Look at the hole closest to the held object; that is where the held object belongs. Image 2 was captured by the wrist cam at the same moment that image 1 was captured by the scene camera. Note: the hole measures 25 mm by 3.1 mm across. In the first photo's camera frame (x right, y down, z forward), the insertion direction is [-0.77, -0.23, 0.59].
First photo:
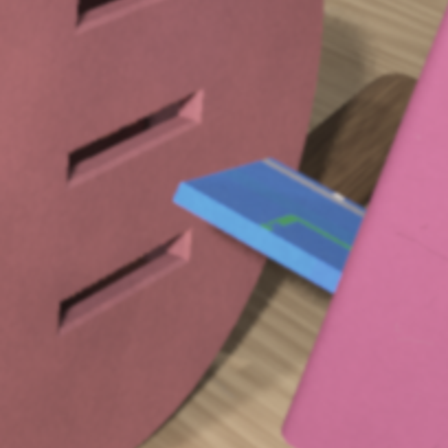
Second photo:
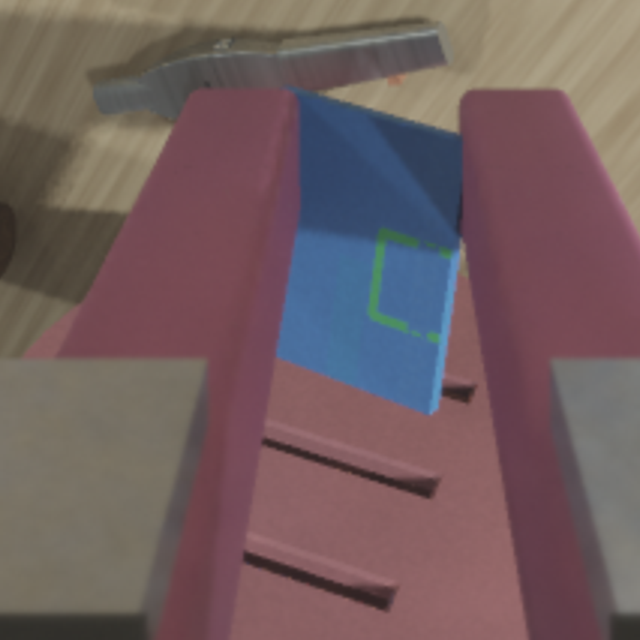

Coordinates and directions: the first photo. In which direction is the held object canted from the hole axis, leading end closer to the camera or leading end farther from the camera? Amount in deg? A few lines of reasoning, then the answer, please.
If it were straight, the held object would be seen about 64° from end-on
It's seen about 74° from end-on
Its tail end leans 74 - 64 = 10° farther from the camera, so its leading end points closer to the camera
=> 10° closer
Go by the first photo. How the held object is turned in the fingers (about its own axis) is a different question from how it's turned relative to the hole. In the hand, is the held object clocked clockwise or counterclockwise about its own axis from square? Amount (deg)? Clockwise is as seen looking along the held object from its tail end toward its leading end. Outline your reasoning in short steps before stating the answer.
Across its leading end, its midline runs from (218, 186) to (226, 168)
Square in the fingers, that would run from (220, 184) to (224, 170)
So it's rolled about 29° clockwise
=> 29° clockwise
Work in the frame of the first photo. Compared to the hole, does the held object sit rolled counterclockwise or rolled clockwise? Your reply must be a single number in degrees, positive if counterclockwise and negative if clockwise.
-13
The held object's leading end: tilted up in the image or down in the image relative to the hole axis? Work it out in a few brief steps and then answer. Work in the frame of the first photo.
Leading end at (222, 177)
10 mm back along its center line: (308, 225)
If it were straight, that would be at (312, 203)
The difference has a component of 22.8 px down in the image
At about 10.14 px/mm, that's 22.8 / 10.14 = 2.2 mm
Its tail end leans asin(2.2 / 10) = 13° that way, so its leading end points up in the image
=> Up
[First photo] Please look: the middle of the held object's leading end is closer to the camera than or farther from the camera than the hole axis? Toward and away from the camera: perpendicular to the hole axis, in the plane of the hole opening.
Farther
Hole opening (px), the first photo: (137, 137)
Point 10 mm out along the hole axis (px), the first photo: (222, 161)
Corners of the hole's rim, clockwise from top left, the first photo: (70, 155), (200, 93), (198, 120), (69, 184)
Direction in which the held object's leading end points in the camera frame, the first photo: [-0.77, -0.46, 0.44]
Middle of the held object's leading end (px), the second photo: (341, 377)
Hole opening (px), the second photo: (331, 453)
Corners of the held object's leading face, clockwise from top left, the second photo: (249, 347), (259, 341), (438, 409), (429, 416)
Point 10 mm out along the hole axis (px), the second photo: (338, 389)
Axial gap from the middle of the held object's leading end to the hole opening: 10.0 mm
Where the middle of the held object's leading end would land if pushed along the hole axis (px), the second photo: (334, 441)
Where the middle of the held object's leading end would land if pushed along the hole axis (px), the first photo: (137, 153)
